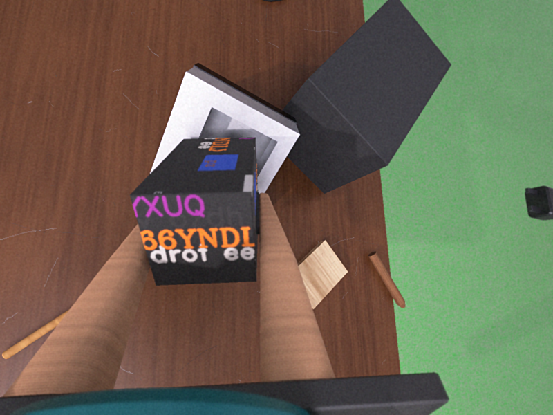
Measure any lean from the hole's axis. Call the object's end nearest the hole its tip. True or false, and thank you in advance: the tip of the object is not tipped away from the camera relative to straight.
False
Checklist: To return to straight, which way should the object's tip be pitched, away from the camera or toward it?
The tip should be pitched 4° toward the camera.
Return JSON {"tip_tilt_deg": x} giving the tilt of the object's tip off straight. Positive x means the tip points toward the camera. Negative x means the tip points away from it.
{"tip_tilt_deg": -4}
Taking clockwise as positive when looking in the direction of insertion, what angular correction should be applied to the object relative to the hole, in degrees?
30°
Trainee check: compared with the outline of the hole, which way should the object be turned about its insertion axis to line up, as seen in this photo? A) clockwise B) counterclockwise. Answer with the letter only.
A
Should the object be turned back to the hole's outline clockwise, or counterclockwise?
clockwise
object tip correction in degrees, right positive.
-2
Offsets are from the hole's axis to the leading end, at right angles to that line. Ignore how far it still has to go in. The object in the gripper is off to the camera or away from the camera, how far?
Away from the camera, 8.4 mm.
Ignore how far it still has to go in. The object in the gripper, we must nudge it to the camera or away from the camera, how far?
To the camera, 8.4 mm.
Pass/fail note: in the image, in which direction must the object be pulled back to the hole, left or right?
Right
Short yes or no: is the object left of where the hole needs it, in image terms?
Yes
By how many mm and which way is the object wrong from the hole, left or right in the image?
2.0 mm left
